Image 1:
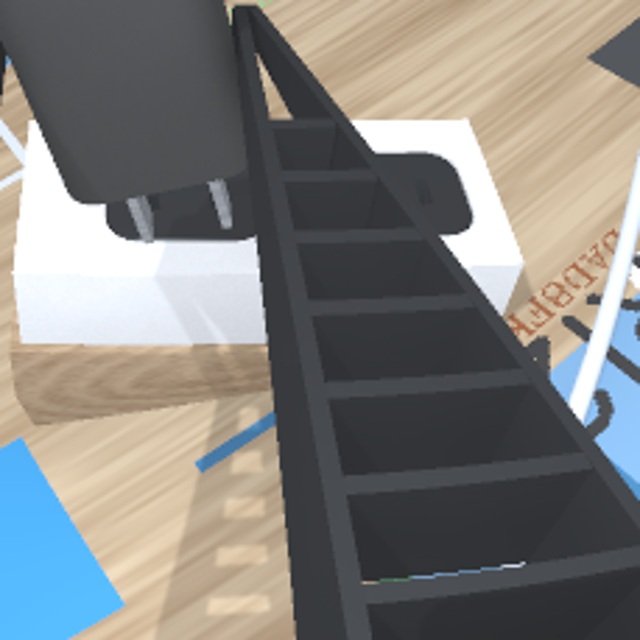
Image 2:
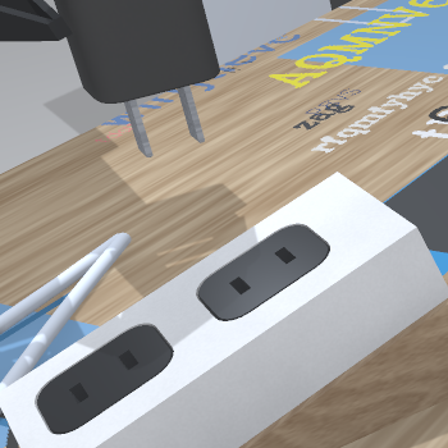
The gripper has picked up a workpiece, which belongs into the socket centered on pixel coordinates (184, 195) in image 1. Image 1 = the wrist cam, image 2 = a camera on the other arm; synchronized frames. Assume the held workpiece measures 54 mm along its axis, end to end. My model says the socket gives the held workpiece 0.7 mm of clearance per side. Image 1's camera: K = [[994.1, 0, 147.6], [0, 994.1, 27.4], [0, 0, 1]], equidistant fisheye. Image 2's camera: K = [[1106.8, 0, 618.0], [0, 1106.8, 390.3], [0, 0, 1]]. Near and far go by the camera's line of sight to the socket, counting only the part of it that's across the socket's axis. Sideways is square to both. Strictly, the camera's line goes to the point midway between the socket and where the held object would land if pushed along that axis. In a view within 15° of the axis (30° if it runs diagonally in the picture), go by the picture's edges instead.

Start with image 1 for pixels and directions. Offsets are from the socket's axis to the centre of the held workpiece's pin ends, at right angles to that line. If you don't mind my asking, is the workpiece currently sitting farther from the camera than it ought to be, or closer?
closer
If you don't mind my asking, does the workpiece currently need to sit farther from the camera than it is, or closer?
farther
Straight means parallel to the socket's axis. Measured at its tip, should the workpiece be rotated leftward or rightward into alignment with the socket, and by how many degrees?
Leftward, 16°
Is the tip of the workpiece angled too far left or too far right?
Too far right
